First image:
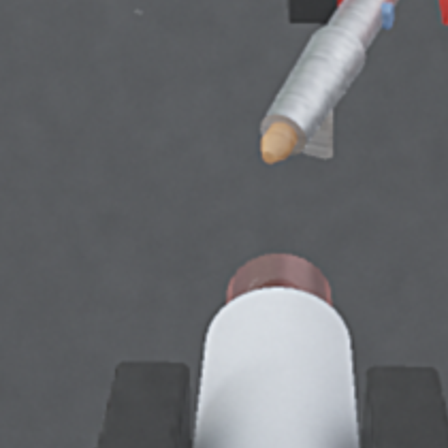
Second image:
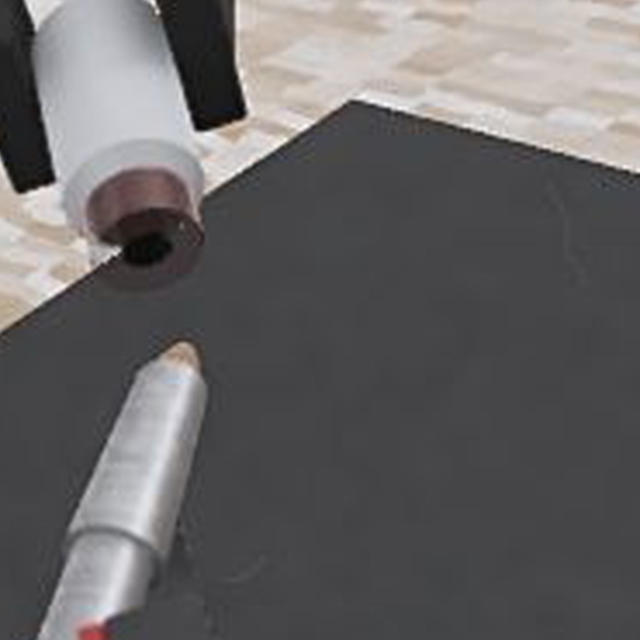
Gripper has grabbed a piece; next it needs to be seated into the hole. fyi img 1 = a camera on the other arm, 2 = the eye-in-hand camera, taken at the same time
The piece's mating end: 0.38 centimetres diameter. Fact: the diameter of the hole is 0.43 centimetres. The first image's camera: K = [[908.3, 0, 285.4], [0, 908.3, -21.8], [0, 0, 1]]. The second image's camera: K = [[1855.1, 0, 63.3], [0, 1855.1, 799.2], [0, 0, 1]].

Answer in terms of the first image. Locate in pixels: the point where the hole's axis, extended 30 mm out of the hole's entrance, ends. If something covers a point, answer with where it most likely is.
[281, 151]
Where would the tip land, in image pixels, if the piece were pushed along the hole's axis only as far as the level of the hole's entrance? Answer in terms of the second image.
[148, 200]
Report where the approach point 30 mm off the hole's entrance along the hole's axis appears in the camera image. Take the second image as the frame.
[209, 507]
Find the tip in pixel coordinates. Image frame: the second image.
[184, 350]
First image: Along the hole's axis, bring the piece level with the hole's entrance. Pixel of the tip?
[264, 247]
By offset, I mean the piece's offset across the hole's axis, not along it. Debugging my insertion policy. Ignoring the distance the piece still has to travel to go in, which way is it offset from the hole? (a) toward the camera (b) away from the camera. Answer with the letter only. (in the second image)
a
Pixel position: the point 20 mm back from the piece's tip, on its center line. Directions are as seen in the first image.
[327, 67]
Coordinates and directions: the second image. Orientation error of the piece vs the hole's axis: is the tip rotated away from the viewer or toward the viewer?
away
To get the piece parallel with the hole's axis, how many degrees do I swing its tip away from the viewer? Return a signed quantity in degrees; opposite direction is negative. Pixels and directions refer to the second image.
-10
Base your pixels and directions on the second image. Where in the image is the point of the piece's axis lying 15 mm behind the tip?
[141, 476]
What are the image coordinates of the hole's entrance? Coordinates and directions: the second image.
[147, 251]
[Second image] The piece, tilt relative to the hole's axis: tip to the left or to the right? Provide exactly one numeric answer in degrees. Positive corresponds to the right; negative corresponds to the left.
23
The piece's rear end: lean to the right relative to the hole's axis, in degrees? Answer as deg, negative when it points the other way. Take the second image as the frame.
-23
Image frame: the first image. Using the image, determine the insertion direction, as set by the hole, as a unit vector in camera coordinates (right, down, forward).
[-0.01, 0.32, -0.95]
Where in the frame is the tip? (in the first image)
[268, 157]
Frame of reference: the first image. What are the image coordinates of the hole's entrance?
[279, 297]
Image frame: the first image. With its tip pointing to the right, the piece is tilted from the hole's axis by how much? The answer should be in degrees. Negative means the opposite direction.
-22
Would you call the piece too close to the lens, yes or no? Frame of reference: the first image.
Yes
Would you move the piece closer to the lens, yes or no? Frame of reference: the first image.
No
